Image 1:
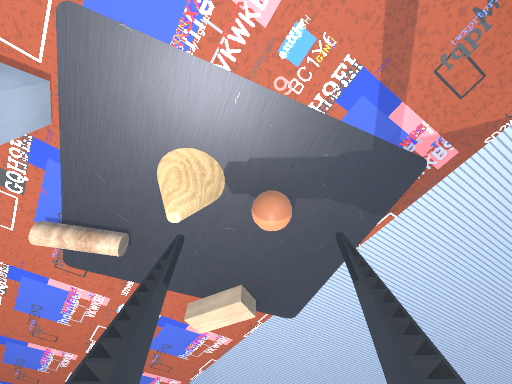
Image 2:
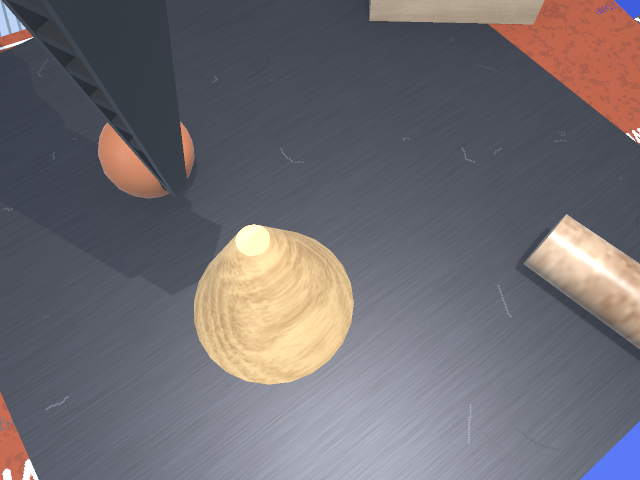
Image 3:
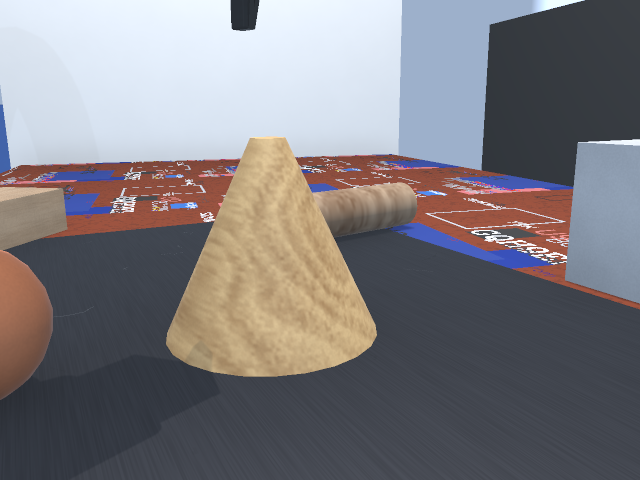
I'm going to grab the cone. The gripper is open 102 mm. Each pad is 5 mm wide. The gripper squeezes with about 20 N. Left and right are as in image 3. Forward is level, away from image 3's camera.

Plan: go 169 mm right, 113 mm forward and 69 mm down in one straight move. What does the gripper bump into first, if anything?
Nothing
